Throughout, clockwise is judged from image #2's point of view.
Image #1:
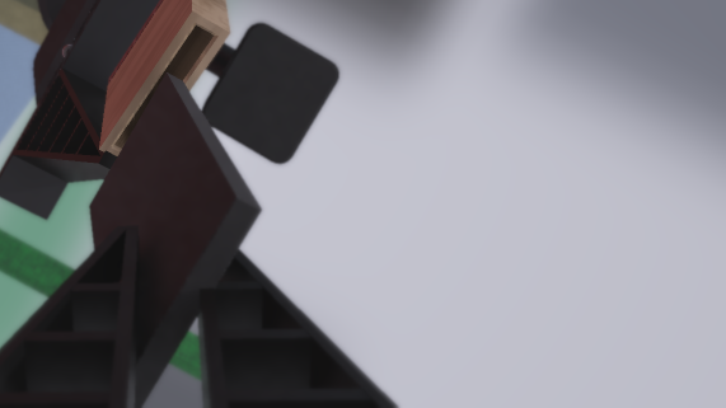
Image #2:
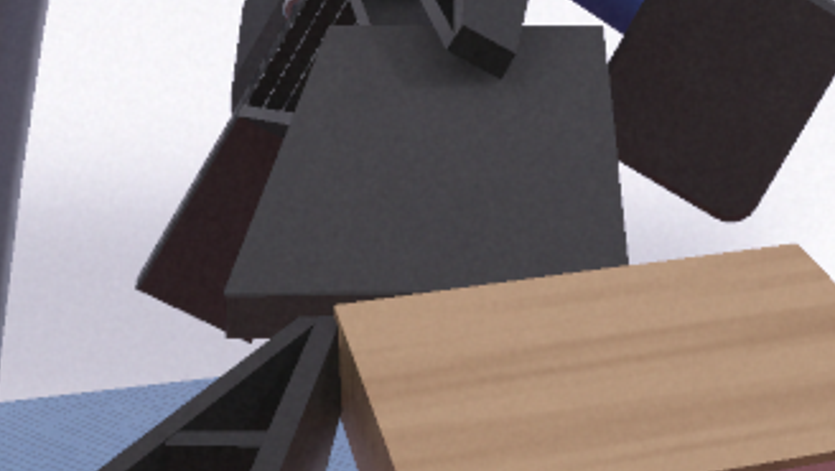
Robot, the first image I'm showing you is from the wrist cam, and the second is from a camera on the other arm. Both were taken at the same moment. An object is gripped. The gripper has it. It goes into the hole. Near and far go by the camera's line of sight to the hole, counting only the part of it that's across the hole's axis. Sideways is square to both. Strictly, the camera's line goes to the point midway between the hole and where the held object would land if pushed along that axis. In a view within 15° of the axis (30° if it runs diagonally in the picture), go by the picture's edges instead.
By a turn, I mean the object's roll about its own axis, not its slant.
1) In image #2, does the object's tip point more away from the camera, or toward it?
Toward
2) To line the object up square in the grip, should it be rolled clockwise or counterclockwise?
Clockwise
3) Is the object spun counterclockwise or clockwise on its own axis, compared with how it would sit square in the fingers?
Counterclockwise
